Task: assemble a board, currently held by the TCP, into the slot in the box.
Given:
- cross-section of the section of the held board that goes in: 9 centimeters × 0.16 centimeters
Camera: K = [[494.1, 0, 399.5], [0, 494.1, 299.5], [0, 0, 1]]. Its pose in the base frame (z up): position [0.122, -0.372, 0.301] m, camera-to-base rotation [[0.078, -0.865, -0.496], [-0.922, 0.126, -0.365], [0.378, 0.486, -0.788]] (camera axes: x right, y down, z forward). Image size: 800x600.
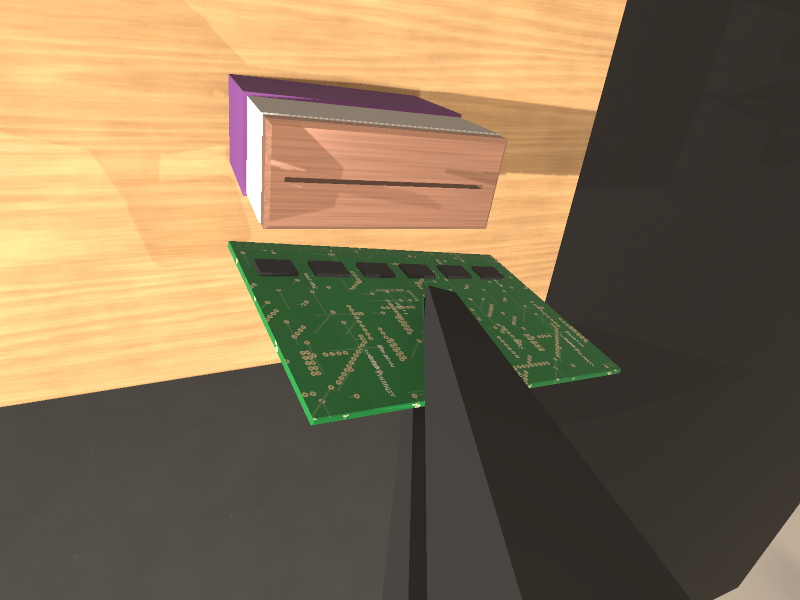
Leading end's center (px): (381, 251)
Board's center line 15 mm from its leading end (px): (404, 278)
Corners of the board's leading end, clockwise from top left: (237, 240), (485, 254), (483, 258), (236, 246)
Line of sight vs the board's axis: 42 degrees
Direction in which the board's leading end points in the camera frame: [-0.47, -0.58, 0.67]
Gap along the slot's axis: 64 mm
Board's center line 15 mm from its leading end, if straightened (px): (399, 273)
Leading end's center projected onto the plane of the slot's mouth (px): (325, 186)

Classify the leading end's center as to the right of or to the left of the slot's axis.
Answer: Left

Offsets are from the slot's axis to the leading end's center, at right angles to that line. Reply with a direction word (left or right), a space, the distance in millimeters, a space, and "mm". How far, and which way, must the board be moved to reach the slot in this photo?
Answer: right 29 mm

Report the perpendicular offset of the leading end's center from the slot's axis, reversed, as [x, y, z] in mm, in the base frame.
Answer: [-0.1, -28.8, 0.0]

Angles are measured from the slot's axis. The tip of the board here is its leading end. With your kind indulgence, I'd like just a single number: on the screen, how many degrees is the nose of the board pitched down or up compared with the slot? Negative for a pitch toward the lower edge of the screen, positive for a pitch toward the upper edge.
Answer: +8°

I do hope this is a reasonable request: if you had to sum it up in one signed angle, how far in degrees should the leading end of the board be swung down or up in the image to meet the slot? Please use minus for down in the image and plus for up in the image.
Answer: -8°

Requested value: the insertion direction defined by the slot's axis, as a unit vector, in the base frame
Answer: [0.00, 0.00, -1.00]

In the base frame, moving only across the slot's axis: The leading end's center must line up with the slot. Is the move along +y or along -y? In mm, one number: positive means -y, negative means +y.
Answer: +29

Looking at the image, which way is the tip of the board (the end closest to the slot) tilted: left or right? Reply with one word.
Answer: left

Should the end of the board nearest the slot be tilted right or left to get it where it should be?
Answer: right

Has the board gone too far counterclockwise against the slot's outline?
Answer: No

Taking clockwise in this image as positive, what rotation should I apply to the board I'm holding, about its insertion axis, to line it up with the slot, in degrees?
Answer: -8°
